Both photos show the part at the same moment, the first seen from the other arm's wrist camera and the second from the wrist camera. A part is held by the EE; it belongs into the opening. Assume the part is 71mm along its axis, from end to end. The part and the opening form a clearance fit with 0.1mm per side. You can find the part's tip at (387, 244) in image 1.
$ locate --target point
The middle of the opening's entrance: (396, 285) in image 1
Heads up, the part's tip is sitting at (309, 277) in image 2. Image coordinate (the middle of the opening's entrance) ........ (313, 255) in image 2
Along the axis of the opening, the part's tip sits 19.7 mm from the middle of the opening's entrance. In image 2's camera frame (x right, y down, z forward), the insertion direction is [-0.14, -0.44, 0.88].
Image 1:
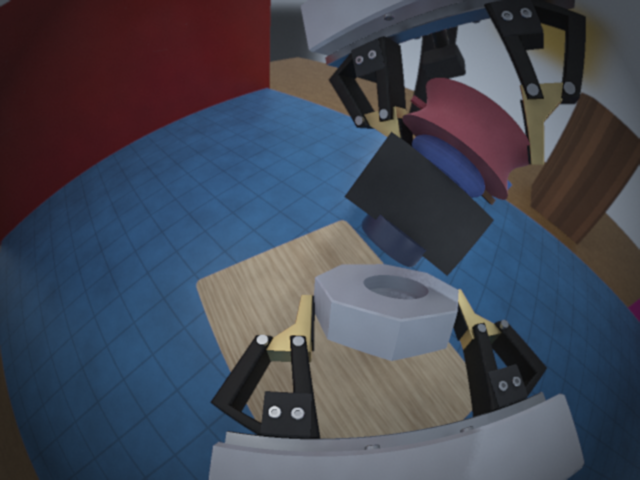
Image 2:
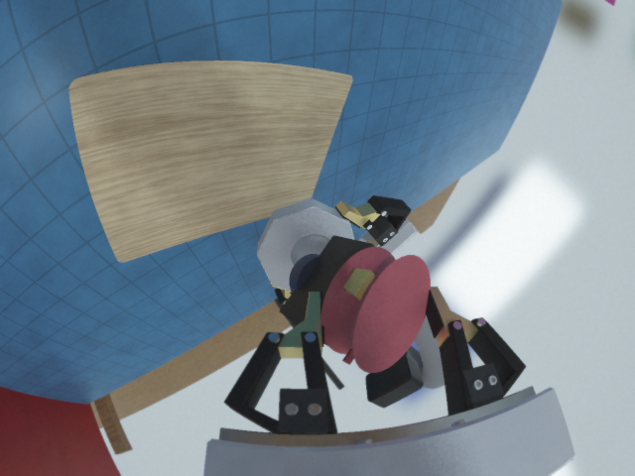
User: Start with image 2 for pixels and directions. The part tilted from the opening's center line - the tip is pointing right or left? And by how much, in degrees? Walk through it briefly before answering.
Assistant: Tip at (309, 277)
50 mm back along its center line: (365, 302)
If it were straight, that would be at (321, 334)
The difference has a component of 51.2 px right
At about 2.01 px/mm, that's 51.2 / 2.01 = 25.5 mm
Its back end leans asin(25.5 / 50) = 31° that way, so its tip points left
So: Left, 31°
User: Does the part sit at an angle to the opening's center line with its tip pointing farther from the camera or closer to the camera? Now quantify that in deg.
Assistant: Farther, 9°
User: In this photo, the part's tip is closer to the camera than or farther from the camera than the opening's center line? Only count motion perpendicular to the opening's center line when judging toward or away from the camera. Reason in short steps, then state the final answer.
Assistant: Image 2: tip at (309, 277), opening at (313, 255)
Image 1: tip at (387, 244), opening at (396, 285)
Let g be the gap along the axis, d the offset away from image 2's camera, and s the offset to the right in image 2
s ≈ -6.2 mm
In image 2 it looks 13.3 mm out along the axis: 0.52 g + 0.85 d + 0.03 s = 13.3
In image 1 it looks 18.0 mm out along the axis: 0.94 g - 0.32 d - 0.1 s = 18.0
Solving: g = 19.8 mm, d = 3.8 mm
So: Farther
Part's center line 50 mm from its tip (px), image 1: (454, 158)
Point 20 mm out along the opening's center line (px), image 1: (402, 245)
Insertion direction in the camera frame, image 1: [-0.08, 0.98, 0.19]
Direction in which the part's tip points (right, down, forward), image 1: [-0.55, 0.76, 0.35]
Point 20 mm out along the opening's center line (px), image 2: (317, 270)
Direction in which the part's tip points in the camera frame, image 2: [-0.59, -0.15, 0.79]
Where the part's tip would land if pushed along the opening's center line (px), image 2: (306, 261)
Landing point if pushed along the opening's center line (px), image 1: (381, 284)
